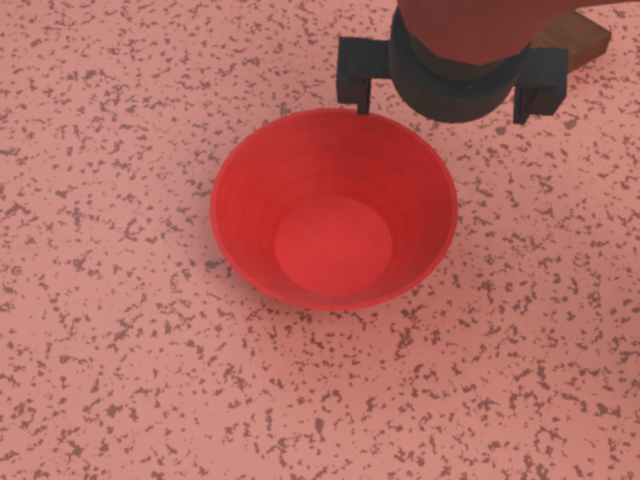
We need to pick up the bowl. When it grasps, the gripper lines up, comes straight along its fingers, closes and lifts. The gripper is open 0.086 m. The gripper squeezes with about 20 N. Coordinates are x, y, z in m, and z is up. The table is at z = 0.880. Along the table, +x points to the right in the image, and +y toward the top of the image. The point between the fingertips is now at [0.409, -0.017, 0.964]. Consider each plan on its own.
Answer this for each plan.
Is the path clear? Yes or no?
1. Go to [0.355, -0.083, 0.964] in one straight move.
Yes
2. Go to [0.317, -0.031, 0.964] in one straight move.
Yes
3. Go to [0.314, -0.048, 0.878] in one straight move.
No
